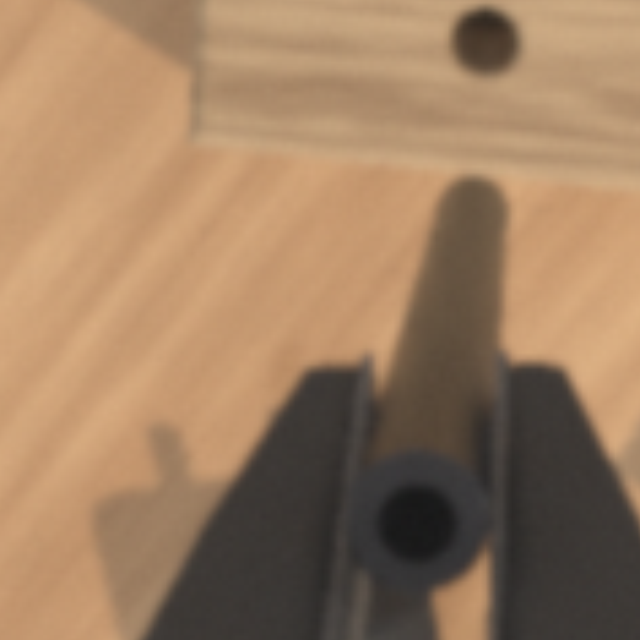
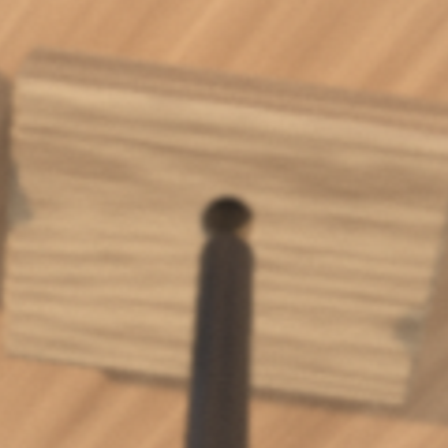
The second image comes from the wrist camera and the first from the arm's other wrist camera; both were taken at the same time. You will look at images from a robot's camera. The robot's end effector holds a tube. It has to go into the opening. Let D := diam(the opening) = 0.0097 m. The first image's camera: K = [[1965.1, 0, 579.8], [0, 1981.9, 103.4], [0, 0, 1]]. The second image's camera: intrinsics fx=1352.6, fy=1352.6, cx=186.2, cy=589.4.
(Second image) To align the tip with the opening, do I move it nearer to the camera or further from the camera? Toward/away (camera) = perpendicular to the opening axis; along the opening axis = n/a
Further

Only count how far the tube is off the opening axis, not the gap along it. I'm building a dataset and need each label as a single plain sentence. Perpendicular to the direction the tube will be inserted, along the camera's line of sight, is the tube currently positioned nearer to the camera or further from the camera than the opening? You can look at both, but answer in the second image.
It is positioned nearer to the camera.

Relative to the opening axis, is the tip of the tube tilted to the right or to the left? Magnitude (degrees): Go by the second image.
0.0°

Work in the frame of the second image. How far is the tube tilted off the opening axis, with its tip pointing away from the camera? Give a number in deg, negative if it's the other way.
-13.0

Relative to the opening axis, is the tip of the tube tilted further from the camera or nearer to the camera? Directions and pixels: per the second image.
Nearer
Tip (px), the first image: (473, 211)
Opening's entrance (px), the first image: (484, 41)
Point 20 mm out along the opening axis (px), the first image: (480, 87)
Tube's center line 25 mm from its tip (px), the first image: (466, 246)
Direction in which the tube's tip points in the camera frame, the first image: [-0.03, -0.10, 0.99]
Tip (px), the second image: (226, 258)
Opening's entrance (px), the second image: (227, 224)
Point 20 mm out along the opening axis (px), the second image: (225, 264)
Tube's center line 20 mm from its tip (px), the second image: (222, 338)
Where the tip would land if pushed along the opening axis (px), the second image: (231, 176)
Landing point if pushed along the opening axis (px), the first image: (482, 101)
